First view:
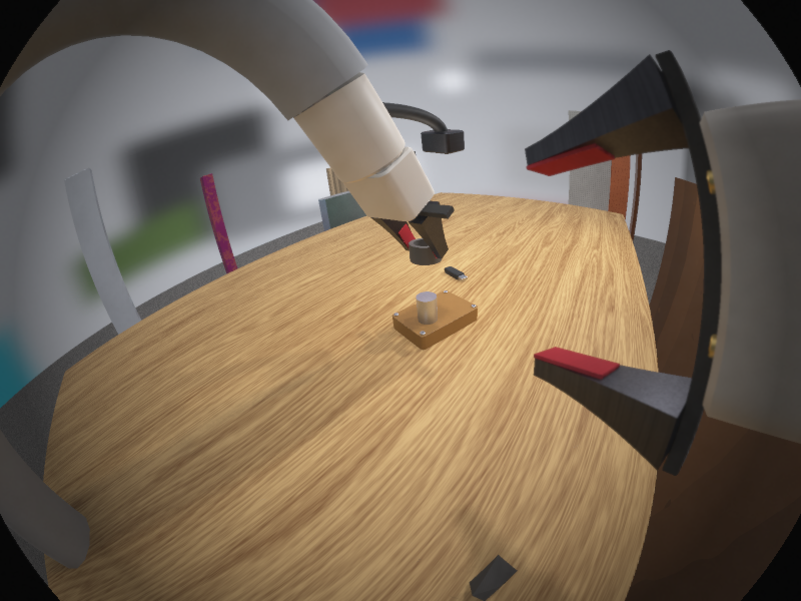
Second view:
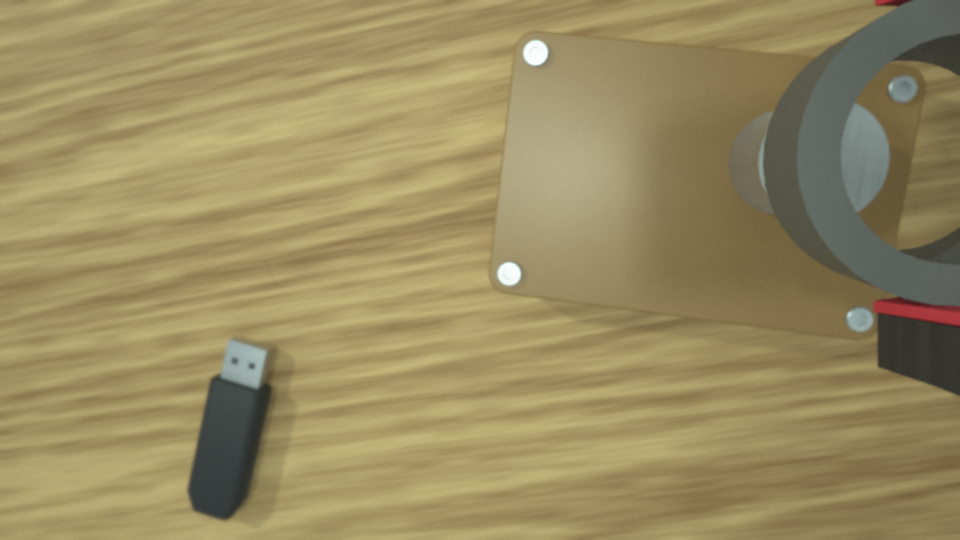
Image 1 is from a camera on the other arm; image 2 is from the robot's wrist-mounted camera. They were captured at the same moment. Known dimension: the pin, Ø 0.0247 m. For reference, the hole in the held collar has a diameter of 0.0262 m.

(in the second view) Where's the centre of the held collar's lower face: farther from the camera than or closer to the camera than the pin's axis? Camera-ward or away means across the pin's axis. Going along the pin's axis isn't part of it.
Closer
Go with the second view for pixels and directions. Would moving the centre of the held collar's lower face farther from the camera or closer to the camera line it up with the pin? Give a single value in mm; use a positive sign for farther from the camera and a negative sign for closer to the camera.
3.8
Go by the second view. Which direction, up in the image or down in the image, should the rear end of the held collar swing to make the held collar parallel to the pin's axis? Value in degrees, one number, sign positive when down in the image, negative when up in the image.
1
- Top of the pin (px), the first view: [426, 296]
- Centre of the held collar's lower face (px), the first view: [425, 259]
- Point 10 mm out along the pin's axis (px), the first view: [425, 289]
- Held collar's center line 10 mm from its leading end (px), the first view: [425, 251]
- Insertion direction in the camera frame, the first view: [0.11, 0.87, 0.49]
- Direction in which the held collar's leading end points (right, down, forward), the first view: [0.07, 0.87, 0.48]
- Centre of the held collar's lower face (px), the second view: [896, 156]
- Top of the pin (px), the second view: [823, 160]
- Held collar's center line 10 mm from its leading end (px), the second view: [926, 153]
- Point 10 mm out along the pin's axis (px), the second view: [840, 159]
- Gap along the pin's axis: 45.4 mm
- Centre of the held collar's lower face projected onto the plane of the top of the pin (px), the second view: [803, 161]
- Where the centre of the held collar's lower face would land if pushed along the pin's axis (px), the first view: [428, 295]
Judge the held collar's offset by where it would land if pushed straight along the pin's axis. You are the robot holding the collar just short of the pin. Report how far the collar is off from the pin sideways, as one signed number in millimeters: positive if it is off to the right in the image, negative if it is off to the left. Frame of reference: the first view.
+2.6 mm
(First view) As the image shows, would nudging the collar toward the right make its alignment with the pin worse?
Yes
